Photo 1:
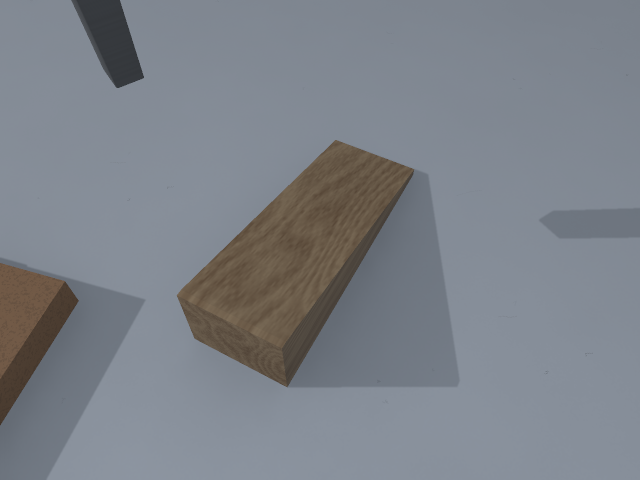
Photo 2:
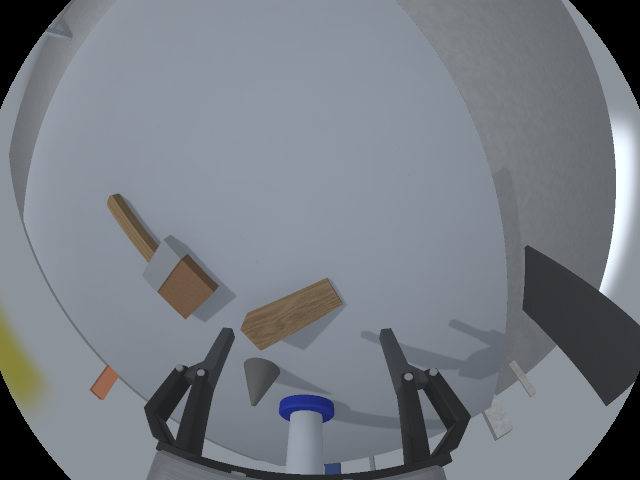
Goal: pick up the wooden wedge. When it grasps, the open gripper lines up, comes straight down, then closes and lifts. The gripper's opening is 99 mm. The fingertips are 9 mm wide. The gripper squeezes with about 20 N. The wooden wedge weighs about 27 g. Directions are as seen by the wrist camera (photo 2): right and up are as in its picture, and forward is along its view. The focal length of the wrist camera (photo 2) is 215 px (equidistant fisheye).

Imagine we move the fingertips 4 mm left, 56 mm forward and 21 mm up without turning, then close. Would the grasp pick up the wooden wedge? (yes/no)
no

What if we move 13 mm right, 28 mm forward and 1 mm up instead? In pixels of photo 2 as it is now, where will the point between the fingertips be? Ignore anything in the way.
(325, 320)

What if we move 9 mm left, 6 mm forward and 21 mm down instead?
(293, 358)

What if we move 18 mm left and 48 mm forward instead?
(288, 313)

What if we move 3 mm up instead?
(305, 332)

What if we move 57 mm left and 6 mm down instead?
(225, 338)

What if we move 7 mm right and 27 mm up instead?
(316, 299)

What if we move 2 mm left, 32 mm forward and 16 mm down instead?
(306, 338)

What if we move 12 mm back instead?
(304, 345)
